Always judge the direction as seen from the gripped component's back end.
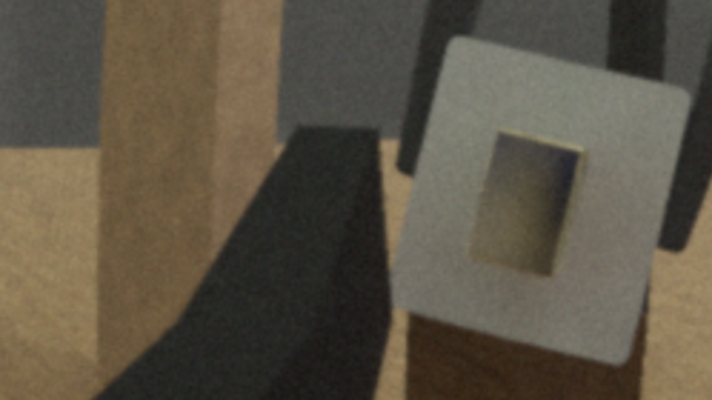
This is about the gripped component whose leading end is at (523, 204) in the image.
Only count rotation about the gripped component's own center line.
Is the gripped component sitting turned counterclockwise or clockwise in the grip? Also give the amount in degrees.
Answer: clockwise, 2°
